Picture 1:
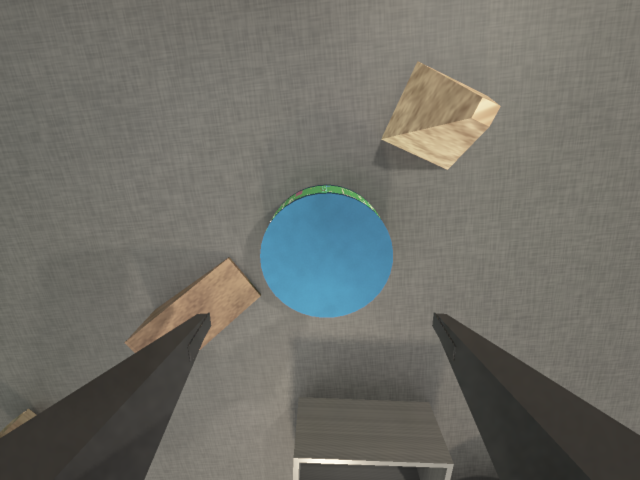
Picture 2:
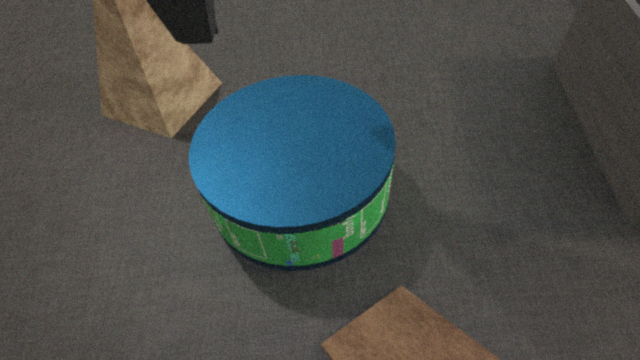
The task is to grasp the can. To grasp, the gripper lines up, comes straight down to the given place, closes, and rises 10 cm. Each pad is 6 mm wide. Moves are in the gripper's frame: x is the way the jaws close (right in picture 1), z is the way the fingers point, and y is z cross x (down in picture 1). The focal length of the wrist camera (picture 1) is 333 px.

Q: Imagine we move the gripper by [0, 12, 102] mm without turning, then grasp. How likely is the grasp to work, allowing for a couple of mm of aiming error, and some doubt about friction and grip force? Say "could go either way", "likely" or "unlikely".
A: could go either way

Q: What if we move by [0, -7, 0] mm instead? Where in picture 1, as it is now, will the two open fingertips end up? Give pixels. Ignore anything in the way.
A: [208, 304] and [434, 303]

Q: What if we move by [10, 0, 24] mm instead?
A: [247, 291] and [437, 291]

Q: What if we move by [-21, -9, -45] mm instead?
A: [77, 380] and [410, 380]

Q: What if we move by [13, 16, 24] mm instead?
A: [255, 322] and [439, 322]

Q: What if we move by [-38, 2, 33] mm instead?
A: [157, 287] and [336, 287]

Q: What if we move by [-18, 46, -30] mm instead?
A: [149, 473] and [397, 473]

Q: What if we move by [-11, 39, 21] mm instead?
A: [209, 363] and [389, 363]
